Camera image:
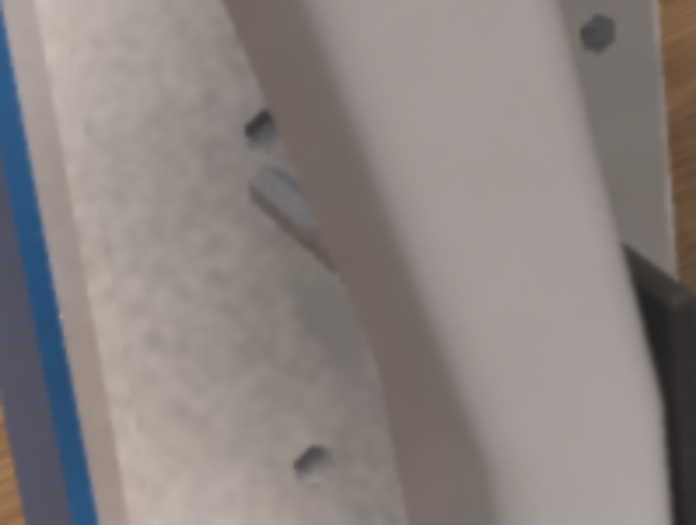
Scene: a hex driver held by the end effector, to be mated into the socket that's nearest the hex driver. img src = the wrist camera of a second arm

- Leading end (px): [266, 184]
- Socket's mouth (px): [265, 131]
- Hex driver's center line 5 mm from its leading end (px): [291, 206]
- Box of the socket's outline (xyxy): [244, 109, 287, 153]

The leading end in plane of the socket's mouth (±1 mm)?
No
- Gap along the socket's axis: 12.1 mm
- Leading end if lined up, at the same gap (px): [325, 181]

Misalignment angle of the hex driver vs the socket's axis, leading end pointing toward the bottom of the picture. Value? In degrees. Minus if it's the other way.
0.0
